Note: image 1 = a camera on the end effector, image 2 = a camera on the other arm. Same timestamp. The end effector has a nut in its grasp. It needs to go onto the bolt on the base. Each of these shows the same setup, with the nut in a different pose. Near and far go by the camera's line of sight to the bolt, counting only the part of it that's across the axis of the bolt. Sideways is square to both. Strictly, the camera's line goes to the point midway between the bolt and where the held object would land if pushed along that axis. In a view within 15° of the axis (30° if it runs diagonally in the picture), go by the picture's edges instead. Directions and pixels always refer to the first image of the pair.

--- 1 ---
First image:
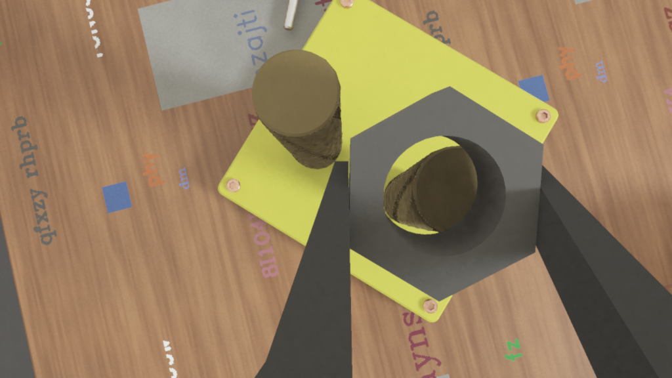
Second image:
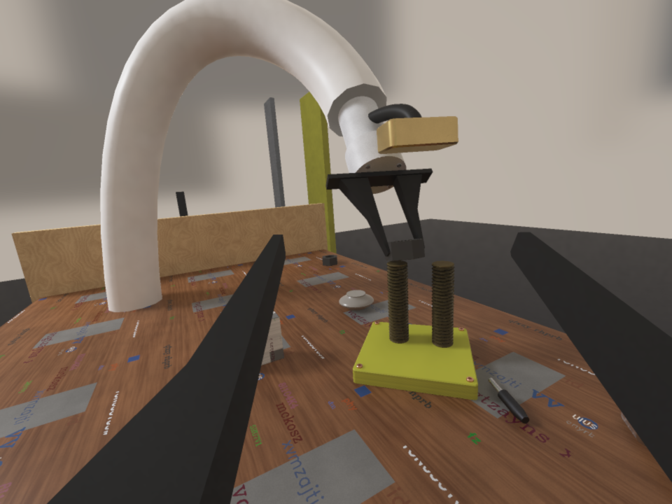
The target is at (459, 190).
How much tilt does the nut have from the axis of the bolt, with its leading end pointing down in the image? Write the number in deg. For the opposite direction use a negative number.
-10
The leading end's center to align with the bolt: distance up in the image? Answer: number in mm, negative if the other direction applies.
-0.9
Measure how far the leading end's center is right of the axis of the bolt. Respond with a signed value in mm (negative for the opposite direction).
-7.4
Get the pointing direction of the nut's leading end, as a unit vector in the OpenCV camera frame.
[0.02, -0.13, 0.99]

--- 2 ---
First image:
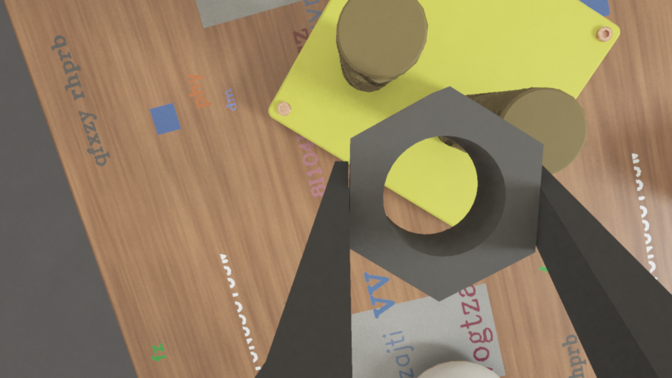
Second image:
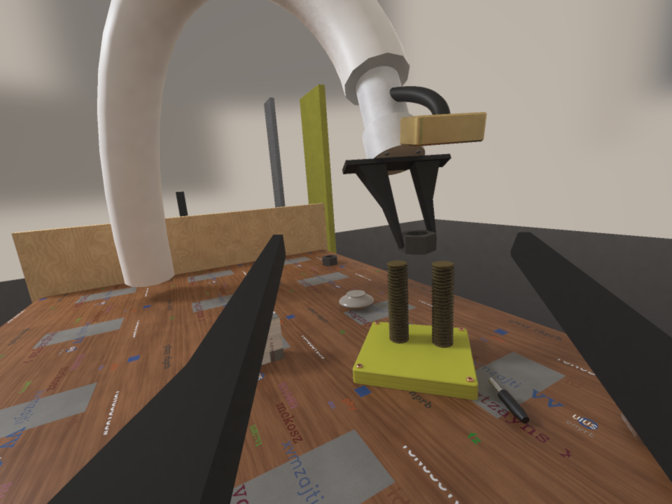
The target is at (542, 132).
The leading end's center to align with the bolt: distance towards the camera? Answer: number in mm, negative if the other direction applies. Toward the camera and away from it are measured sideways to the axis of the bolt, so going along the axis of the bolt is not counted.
-20.9
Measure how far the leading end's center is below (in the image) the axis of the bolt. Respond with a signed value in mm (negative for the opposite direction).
18.4
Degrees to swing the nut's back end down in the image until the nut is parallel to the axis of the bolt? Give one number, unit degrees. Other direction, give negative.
2
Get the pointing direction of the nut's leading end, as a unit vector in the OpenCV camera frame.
[0.02, -0.13, 0.99]

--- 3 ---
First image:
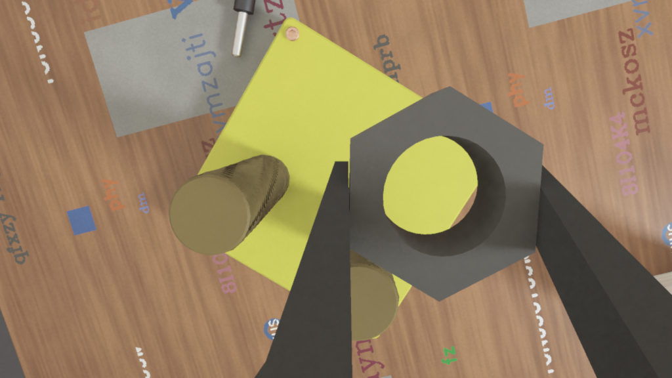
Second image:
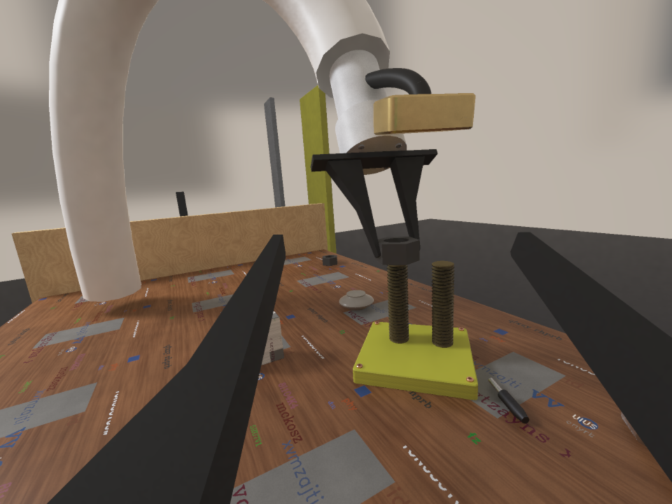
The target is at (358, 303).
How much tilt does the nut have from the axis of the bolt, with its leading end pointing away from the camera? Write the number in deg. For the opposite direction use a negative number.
0
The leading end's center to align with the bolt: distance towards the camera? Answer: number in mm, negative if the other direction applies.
-23.1
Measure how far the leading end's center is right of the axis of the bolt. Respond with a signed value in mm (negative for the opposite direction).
23.3
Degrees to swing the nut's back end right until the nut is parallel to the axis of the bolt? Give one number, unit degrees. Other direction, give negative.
0
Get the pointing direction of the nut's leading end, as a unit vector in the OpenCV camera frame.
[0.02, -0.13, 0.99]

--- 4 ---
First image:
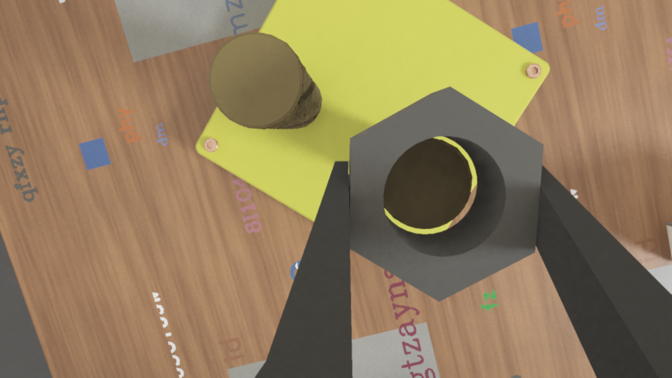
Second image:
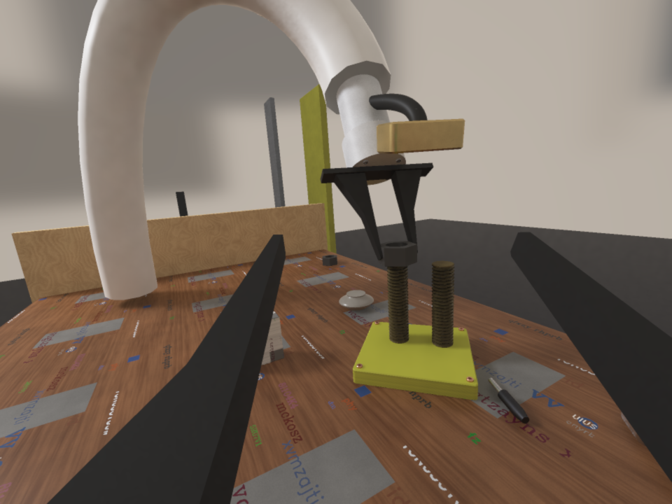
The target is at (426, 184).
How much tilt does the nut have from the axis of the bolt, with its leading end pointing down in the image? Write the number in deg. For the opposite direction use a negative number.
0
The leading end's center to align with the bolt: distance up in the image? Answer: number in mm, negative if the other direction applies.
0.0
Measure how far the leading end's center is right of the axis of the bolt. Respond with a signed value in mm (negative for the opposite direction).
0.0
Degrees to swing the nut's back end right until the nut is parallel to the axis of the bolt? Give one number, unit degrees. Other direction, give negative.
0
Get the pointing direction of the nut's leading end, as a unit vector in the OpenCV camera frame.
[0.01, -0.14, 0.99]

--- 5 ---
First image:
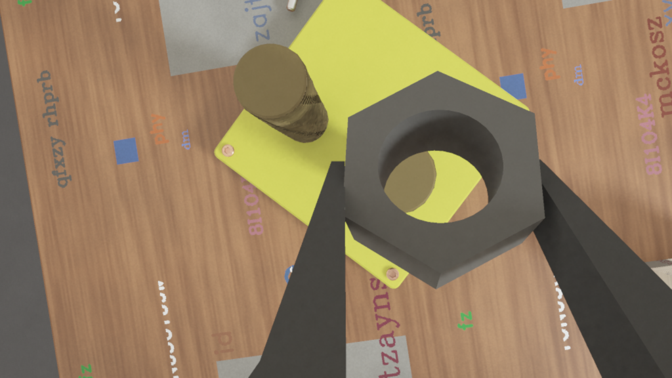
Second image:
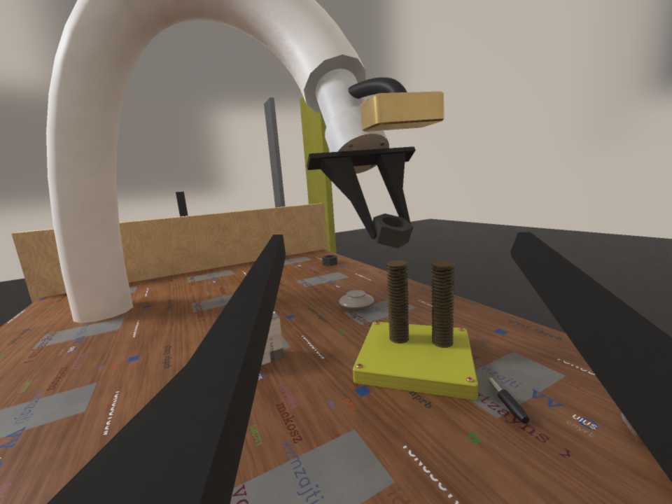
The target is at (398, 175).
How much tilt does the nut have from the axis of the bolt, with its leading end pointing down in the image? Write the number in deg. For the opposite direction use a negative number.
21
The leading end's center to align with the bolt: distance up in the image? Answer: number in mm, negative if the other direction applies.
4.6
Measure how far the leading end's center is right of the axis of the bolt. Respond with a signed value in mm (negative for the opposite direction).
5.5
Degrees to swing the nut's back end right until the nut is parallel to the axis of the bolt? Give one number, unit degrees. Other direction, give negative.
6
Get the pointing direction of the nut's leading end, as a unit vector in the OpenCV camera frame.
[0.15, 0.35, 0.92]

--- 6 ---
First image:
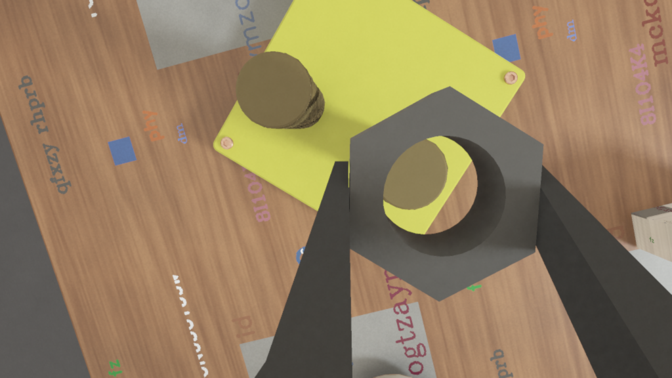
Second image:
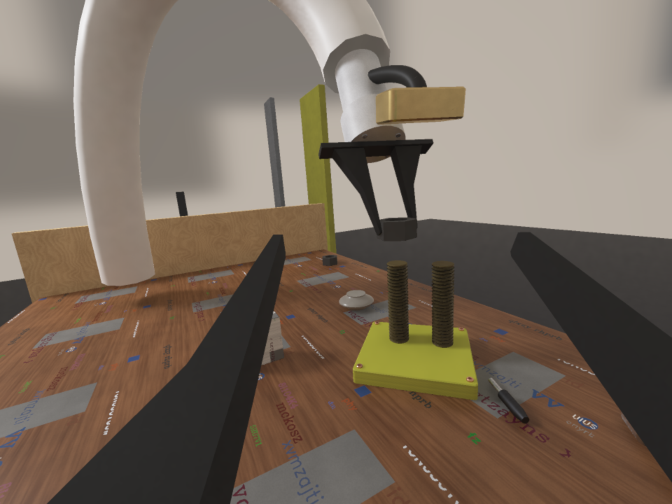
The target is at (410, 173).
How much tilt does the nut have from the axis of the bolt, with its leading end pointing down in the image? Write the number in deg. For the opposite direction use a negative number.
0
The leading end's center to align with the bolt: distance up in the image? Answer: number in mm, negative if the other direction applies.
0.0
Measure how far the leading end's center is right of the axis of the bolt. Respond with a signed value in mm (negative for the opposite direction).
0.0
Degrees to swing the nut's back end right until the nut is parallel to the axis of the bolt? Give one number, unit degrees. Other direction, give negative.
0
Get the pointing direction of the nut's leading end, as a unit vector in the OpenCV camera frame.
[0.02, -0.13, 0.99]
